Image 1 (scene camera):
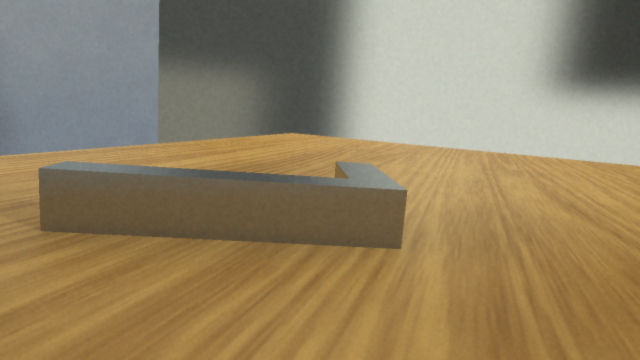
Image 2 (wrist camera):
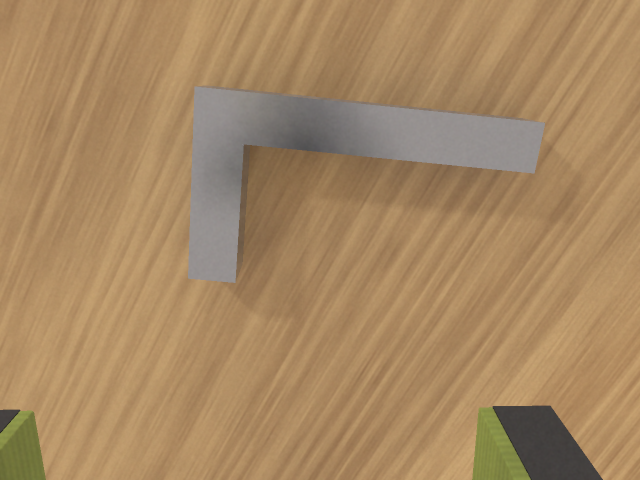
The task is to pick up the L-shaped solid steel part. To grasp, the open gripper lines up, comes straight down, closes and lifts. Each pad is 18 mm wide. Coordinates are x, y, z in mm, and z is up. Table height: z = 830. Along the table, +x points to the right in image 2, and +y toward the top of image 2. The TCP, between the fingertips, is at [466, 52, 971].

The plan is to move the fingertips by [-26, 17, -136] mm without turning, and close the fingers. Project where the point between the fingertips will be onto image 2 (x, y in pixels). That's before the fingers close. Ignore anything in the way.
[225, 191]

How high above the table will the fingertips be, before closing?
5 mm

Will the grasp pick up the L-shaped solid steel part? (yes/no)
yes

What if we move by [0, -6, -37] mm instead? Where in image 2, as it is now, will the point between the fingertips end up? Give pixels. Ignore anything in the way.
[275, 368]

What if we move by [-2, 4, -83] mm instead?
[277, 266]

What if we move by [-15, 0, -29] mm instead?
[203, 366]

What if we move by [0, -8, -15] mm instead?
[267, 439]

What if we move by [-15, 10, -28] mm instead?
[199, 325]

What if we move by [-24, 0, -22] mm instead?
[155, 382]
